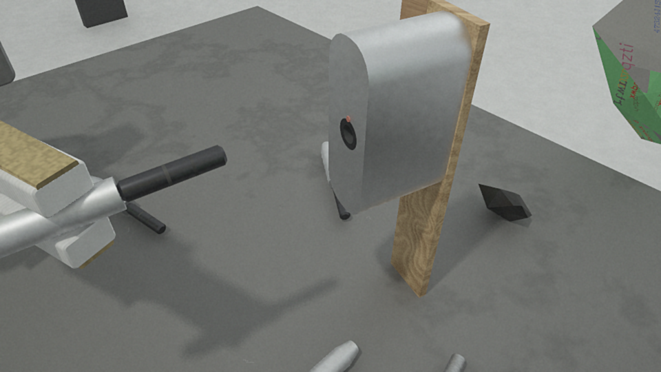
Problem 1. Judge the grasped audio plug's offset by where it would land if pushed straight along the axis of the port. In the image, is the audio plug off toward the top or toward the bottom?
Top
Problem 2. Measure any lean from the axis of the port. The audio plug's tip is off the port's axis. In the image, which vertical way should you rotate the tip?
Down
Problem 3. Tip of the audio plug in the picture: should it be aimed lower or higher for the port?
lower
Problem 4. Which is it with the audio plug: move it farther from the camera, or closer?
Move it farther from the camera, 4 mm.
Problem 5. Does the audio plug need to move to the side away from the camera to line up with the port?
Yes
